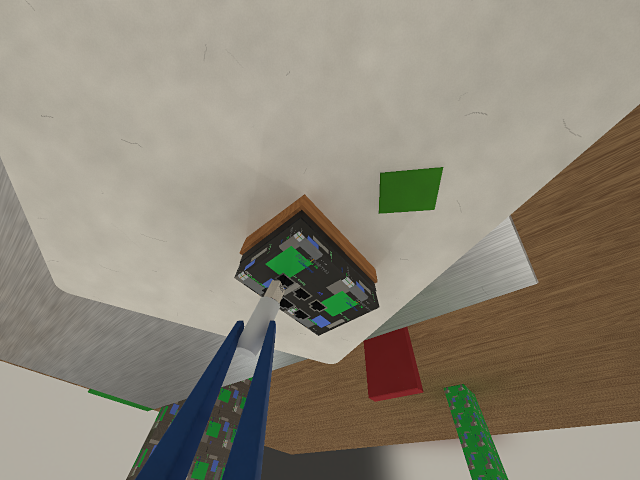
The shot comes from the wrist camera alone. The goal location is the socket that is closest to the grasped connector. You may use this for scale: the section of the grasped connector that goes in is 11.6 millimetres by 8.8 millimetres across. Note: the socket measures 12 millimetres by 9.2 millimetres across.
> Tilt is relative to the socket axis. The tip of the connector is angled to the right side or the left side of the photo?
It is angled to the right side.
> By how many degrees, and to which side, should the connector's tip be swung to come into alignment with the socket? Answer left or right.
14 degrees, left
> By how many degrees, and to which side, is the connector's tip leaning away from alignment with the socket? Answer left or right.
14 degrees, right
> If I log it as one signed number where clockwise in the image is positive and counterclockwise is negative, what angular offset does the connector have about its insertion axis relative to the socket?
28°
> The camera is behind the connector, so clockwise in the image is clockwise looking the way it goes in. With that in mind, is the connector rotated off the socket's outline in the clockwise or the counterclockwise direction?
It's rotated off in the clockwise direction.
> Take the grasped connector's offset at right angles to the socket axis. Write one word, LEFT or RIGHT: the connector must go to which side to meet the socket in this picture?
RIGHT
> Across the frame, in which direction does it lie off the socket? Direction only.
left
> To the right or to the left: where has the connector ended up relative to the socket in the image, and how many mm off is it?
To the left, 4.2 mm
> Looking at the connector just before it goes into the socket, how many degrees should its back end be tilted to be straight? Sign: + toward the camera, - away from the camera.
+10°
